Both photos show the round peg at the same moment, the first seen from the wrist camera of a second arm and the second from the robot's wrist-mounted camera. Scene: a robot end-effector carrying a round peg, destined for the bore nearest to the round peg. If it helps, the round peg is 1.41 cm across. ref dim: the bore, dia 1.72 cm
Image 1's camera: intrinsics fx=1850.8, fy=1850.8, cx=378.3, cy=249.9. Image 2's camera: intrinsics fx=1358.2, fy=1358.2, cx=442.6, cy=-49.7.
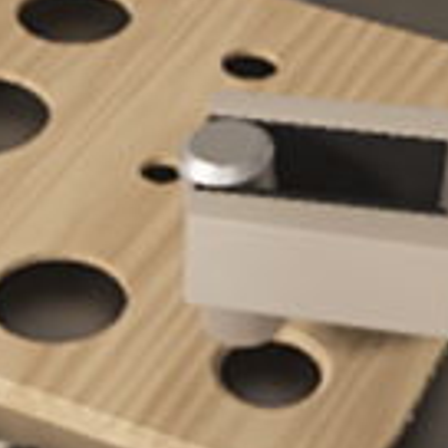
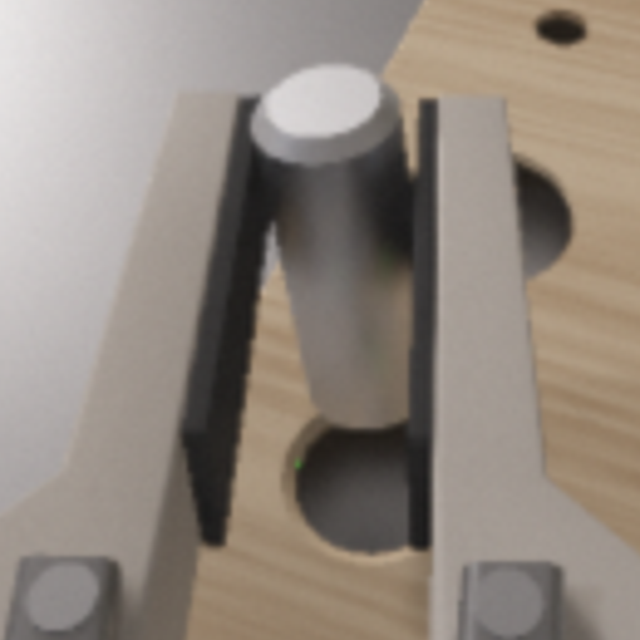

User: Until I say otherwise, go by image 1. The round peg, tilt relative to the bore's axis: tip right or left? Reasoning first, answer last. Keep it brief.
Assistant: Tip at (245, 321)
30 mm back along its center line: (229, 186)
If it were straight, that would be at (252, 173)
The difference has a component of 22.4 px left
At about 6.66 px/mm, that's 22.4 / 6.66 = 3.4 mm
Its upper end leans asin(3.4 / 30) = 7° that way, so its tip points right
So: right

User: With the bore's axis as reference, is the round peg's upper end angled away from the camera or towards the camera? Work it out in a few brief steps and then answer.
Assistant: If it were straight, the round peg would be seen about 48° from end-on
It's seen about 43° from end-on
Its upper end leans 48 - 43 = 5° towards the camera, so its tip points away from the camera
So: towards

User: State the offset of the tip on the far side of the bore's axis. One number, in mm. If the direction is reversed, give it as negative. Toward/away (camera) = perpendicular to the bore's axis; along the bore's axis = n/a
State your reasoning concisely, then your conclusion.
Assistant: Image 1: tip at (245, 321), bore at (271, 367)
Image 2: tip at (374, 386), bore at (373, 475)
Let g be the gap along the axis, d the offset away from image 1's camera, and s the offset to the right in image 1
s ≈ -4.6 mm
In image 1 it looks 7.1 mm out along the axis: 0.73 g + 0.68 d + 0.01 s = 7.1
In image 2 it looks 0.5 mm across the axis (right is positive): 1.0 d - 0.02 s = 0.5
Solving: g = 9.4 mm, d = 0.4 mm
So: +0.4

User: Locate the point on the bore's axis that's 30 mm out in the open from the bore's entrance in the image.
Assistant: (280, 225)

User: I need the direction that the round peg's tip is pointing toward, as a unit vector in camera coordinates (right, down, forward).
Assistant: [0.03, 0.70, 0.71]

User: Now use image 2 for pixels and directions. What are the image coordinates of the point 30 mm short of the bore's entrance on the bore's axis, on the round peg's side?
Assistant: (366, 299)

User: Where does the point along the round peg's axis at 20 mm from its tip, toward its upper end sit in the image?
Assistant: (350, 249)

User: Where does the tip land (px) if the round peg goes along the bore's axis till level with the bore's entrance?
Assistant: (376, 437)

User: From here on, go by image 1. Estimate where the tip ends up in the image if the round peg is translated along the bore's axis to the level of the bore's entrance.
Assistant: (243, 364)

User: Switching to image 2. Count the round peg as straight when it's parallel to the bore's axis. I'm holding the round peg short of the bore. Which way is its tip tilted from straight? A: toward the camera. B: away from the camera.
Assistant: A

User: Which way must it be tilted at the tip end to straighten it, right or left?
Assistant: left

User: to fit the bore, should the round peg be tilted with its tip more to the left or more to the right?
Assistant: left
